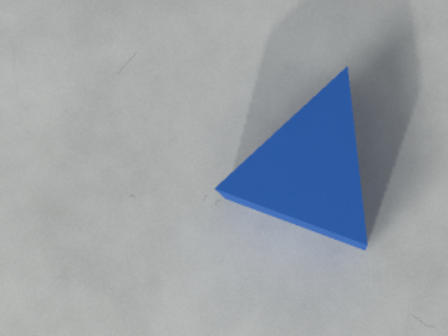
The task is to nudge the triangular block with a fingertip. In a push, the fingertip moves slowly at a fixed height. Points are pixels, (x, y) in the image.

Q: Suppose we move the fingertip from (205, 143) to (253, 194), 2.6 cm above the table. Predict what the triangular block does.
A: It slides, and turns counterclockwise by about 25° (seen from above).
